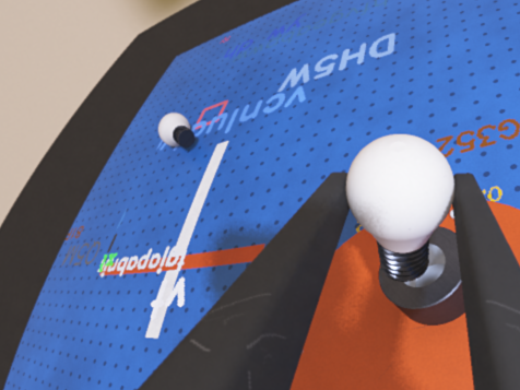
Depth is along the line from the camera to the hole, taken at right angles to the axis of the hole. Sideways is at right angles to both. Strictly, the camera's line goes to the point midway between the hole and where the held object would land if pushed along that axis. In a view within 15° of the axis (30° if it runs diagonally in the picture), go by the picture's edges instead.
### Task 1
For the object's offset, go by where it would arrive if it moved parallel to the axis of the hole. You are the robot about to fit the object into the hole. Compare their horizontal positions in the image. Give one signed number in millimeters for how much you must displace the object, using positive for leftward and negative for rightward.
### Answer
-3.4 mm

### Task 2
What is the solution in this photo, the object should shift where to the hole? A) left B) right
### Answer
B

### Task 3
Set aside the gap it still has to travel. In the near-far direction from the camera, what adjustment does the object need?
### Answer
Move it farther from the camera.

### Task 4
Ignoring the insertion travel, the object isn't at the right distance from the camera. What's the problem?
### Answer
It's too close to the camera.

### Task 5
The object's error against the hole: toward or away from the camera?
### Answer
Toward

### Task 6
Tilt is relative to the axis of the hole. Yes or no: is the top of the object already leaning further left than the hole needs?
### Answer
no
